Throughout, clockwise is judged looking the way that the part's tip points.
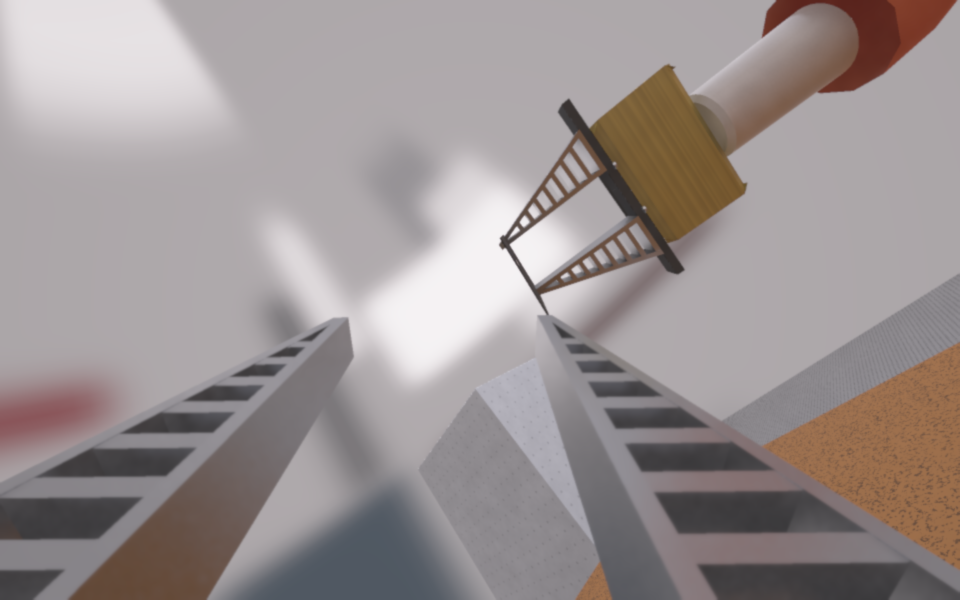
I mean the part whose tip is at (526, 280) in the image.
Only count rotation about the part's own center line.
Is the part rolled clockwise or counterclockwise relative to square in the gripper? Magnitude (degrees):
Counterclockwise, 5°
